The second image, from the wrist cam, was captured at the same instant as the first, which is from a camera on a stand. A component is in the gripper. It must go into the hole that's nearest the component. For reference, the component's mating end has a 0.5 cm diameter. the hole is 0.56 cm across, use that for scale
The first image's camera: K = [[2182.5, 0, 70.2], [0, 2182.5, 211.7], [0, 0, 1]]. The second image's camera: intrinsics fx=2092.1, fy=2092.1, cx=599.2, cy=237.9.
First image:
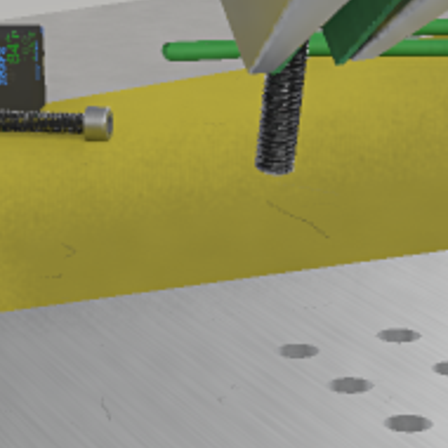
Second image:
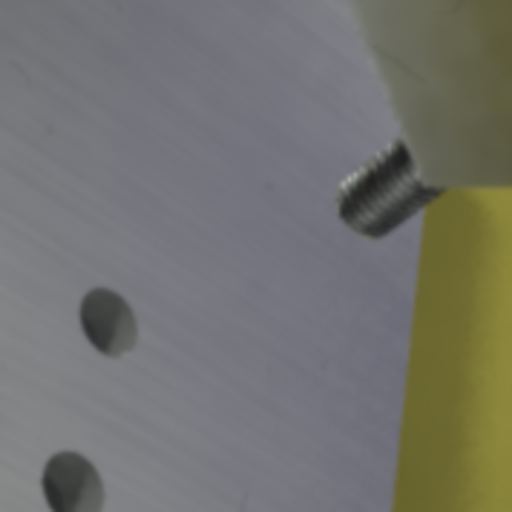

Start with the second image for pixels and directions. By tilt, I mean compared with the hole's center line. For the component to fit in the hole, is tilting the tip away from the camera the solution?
No
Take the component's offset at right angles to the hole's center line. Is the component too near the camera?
No
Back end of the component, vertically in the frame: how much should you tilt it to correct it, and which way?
8.6°, down
